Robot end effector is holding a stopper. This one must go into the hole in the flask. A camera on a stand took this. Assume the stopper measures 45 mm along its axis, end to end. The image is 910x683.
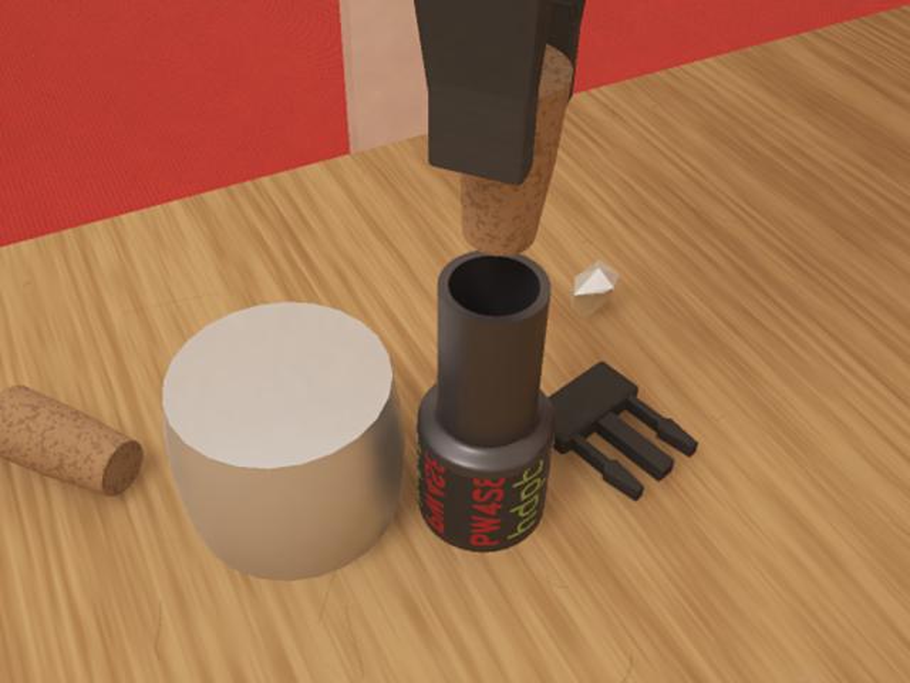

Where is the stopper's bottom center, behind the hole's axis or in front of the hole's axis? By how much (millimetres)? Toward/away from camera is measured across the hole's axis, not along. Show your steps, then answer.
Bottom at (499, 231), hole at (494, 284)
Gap along the axis ≈ 11.4 mm
Pushed straight in, it lands at (496, 267)
Its miss has a component of 17.6 px away from the viewer
Scale that way ≈ 2.63 px/mm
Offset = 17.6 / 2.63 = 6.7 mm
Answer: Behind, 6.7 mm

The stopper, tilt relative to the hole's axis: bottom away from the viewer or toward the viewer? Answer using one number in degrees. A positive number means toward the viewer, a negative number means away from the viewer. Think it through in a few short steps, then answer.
Bottom at (499, 231)
10 mm back along its center line: (502, 198)
If it were straight, that would be at (501, 197)
The difference has a component of 1.3 px toward the viewer
At about 2.52 px/mm, that's 1.3 / 2.52 = 0.5 mm
Its rear end leans asin(0.5 / 10) = 3° that way, so its bottom points away from the viewer
Answer: -3
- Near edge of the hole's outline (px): (492, 316)
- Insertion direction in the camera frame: [-0.02, 0.71, 0.70]
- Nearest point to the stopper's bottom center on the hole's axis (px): (496, 248)
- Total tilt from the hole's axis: 4°
